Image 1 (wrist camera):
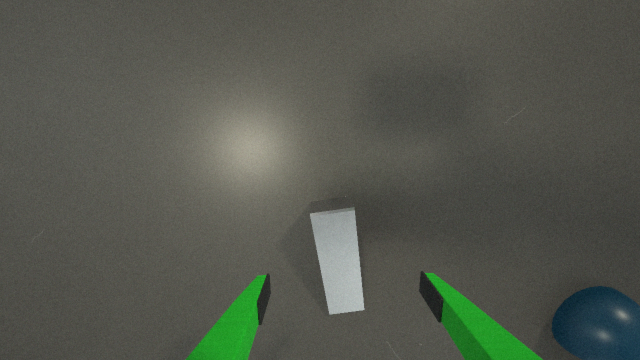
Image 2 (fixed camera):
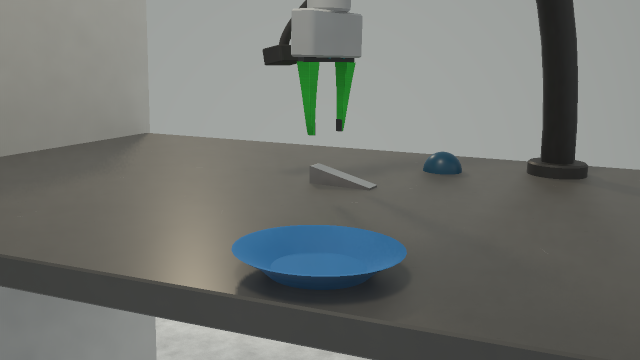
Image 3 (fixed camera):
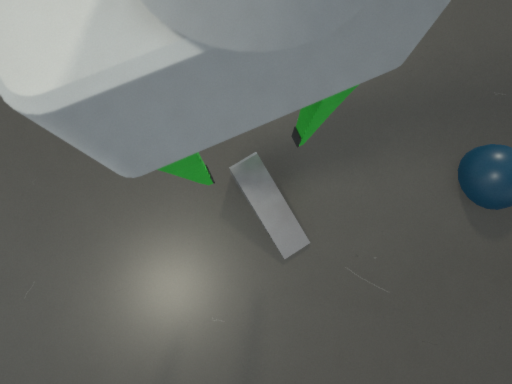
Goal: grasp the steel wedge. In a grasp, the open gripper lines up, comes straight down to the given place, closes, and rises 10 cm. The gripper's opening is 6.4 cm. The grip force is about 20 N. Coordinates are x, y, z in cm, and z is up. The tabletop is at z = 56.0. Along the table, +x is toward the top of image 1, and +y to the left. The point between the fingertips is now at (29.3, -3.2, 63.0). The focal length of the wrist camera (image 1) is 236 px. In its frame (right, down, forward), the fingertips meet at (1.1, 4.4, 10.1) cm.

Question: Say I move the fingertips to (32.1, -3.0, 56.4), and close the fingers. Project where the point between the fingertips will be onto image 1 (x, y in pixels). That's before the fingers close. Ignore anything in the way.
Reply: (331, 185)

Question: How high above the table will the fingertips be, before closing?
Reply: 0.4 cm

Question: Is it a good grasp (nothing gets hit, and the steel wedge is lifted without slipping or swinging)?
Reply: No

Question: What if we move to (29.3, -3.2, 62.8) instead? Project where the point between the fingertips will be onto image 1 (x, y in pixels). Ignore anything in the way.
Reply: (344, 280)

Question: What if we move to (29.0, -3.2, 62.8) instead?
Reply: (344, 286)

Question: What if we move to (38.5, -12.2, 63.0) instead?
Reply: (607, 49)
